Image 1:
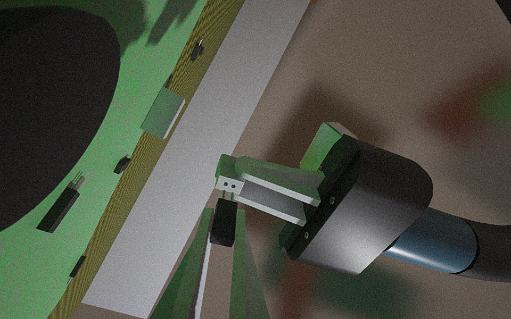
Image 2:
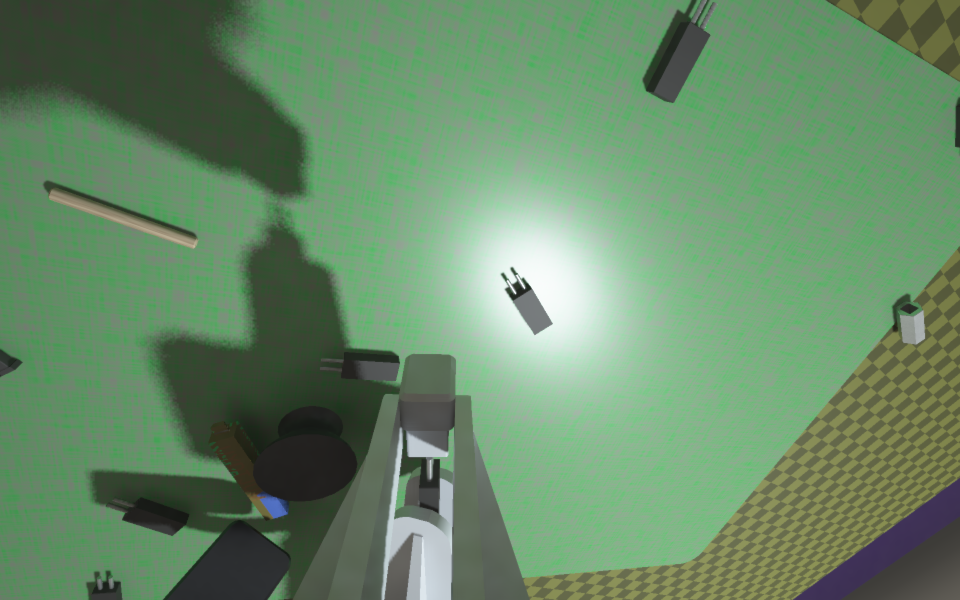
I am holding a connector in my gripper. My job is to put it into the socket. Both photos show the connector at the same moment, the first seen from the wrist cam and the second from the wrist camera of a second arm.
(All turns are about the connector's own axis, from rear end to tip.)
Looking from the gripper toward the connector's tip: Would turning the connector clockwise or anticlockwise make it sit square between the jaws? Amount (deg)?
Anticlockwise, 15°
